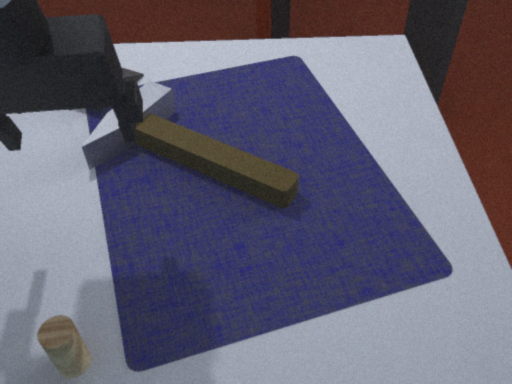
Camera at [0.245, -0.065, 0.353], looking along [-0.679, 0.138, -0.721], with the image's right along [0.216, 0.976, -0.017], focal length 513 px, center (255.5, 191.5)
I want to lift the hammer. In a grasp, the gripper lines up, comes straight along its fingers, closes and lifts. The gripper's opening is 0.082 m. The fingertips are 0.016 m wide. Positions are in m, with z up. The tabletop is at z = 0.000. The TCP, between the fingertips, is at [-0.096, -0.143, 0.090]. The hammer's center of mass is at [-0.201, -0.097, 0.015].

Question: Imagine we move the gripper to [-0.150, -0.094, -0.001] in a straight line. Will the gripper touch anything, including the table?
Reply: Yes.
